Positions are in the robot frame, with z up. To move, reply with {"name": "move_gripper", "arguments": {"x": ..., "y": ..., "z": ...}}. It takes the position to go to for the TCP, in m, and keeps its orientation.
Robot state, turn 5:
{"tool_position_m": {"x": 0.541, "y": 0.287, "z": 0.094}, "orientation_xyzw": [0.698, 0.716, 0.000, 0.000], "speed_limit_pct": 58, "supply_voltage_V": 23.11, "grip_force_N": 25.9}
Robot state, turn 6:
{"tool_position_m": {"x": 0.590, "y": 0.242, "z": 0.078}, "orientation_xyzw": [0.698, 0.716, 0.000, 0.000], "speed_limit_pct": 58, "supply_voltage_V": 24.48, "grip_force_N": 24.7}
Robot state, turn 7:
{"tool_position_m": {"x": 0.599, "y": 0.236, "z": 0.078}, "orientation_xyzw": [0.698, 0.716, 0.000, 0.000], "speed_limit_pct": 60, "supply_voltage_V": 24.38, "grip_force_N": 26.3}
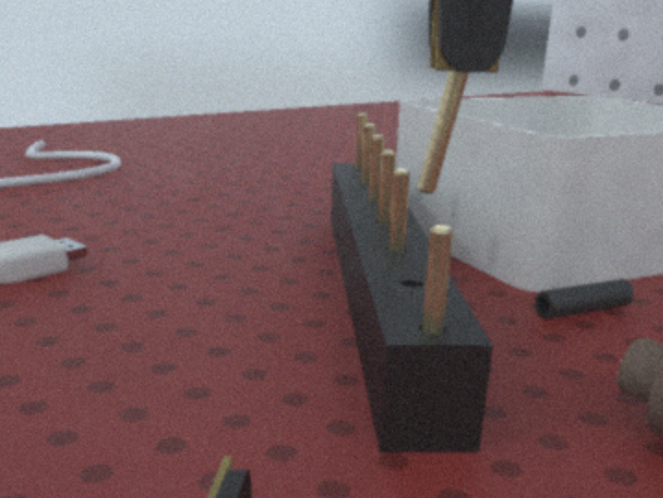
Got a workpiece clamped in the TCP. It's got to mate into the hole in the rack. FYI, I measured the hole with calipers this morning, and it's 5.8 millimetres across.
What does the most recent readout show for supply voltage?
24.38 V

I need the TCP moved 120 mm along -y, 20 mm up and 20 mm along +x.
{"name": "move_gripper", "arguments": {"x": 0.619, "y": 0.116, "z": 0.098}}
